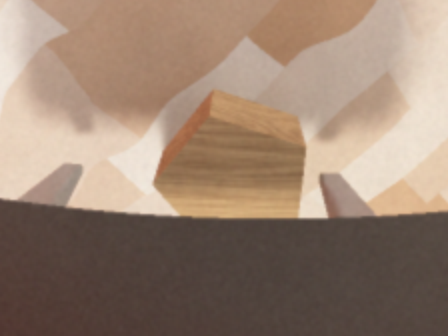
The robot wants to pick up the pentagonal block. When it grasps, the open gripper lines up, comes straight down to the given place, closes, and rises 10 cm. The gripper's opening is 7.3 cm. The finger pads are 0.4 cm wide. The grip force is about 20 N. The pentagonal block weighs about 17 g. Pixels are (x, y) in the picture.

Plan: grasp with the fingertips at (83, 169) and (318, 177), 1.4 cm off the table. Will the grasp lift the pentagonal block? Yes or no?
Yes
